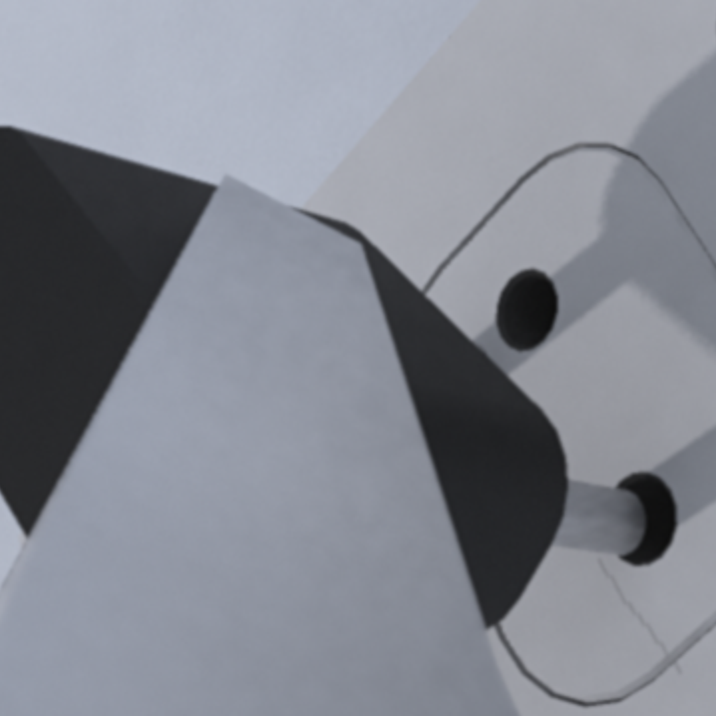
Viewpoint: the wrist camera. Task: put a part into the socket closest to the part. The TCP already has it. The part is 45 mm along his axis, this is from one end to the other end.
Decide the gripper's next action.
Turn the part 17° clockwise, as seen from its tail end. Move the part 2.9 mm toward the top of the picture and 2.7 mm nearer to the camera. Then guide it straight in.

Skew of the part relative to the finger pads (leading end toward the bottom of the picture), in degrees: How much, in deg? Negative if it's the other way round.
0

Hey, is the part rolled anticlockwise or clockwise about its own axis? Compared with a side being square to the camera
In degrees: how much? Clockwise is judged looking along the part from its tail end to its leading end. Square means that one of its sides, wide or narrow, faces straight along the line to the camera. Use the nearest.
clockwise, 27°

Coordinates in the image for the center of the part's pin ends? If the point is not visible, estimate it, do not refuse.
(544,442)

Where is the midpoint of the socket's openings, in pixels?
(580,409)

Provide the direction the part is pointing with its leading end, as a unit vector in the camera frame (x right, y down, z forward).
[0.72, 0.28, 0.64]

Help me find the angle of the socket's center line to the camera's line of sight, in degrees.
41°

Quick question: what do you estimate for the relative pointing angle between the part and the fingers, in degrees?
55°

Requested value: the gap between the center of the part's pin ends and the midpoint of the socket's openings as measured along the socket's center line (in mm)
0.2 mm

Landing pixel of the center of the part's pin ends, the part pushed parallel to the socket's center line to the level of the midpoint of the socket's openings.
(545,442)
